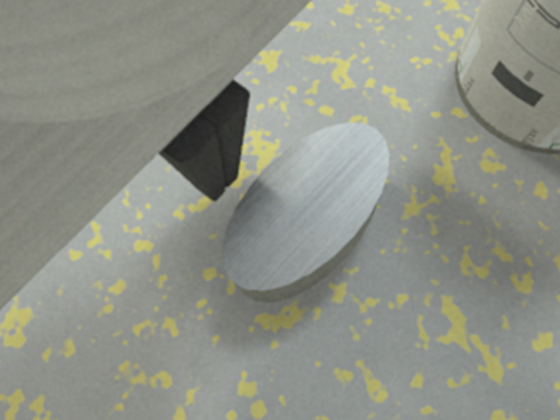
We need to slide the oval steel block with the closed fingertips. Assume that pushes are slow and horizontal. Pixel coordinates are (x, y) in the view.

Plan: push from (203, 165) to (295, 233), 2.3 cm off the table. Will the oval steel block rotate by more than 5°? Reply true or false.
true
